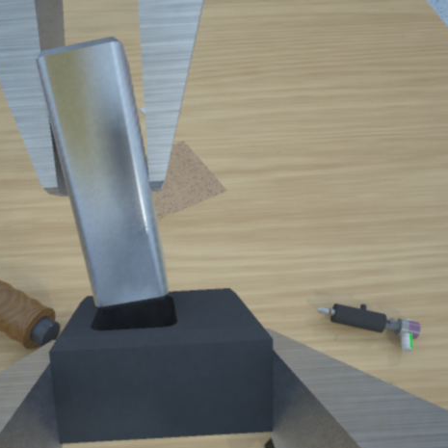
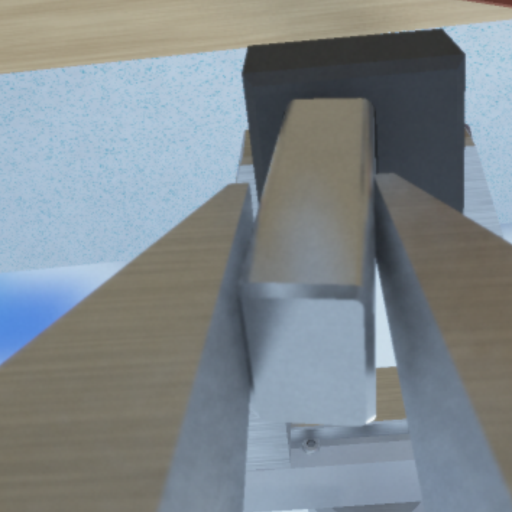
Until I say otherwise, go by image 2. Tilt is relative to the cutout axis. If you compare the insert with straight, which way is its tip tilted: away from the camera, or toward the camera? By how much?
Toward the camera, 4 degrees
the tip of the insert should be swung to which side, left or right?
left
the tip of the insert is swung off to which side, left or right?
right
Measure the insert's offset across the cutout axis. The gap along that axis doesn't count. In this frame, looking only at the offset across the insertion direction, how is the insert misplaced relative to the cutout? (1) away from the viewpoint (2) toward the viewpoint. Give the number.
2
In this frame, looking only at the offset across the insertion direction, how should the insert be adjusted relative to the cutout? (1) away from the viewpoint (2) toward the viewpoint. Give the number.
1
